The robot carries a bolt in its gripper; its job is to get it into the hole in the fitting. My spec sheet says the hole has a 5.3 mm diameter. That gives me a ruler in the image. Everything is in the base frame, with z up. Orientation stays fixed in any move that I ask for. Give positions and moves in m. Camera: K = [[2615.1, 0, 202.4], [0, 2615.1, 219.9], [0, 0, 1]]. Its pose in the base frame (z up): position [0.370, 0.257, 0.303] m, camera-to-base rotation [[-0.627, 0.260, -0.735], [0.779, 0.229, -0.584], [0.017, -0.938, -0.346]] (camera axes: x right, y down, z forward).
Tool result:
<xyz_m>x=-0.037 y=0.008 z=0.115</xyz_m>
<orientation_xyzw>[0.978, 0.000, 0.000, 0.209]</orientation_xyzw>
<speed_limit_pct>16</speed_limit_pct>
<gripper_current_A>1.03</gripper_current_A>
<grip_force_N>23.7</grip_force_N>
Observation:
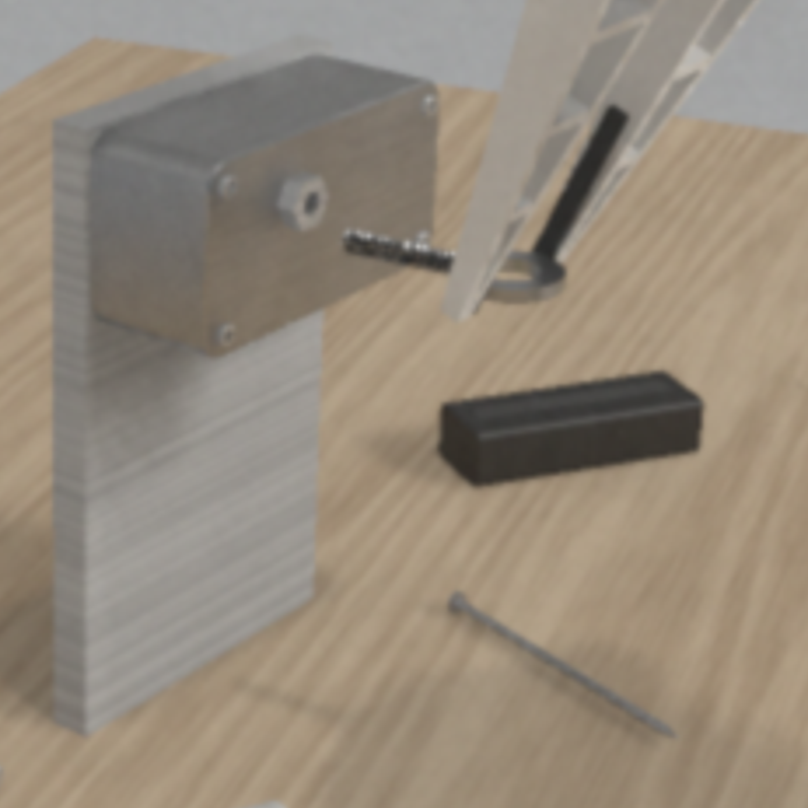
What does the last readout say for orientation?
[0.978, 0.000, 0.000, 0.209]
